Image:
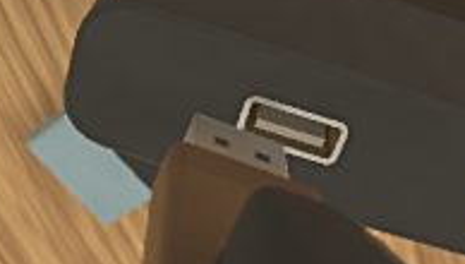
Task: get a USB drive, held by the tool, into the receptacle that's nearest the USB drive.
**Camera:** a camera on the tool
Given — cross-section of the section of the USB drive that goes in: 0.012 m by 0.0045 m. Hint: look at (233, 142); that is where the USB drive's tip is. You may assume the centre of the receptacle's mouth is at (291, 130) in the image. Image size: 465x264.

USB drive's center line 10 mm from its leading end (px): (235, 183)
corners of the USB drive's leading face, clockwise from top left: (196, 111), (284, 144), (269, 173), (182, 141)
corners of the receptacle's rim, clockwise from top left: (252, 100), (343, 129), (329, 160), (240, 132)
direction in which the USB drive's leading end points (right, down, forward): [0.00, -0.40, 0.92]
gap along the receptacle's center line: 0.75 cm
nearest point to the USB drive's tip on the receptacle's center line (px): (289, 161)
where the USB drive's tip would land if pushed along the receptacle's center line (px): (239, 112)
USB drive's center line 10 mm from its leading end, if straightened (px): (225, 189)

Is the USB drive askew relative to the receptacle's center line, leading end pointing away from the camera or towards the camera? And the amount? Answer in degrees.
5° away

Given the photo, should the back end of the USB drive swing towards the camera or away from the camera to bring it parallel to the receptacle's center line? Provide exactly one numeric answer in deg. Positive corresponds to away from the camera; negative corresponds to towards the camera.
5

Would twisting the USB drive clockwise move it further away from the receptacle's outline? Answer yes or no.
Yes

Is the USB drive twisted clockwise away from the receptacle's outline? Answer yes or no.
Yes

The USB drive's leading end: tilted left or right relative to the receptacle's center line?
left

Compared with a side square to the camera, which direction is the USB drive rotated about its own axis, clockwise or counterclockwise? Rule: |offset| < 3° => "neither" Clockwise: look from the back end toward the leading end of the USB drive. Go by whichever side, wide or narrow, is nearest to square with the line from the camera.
clockwise

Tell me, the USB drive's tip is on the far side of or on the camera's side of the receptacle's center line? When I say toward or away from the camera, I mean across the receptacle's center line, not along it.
camera's side
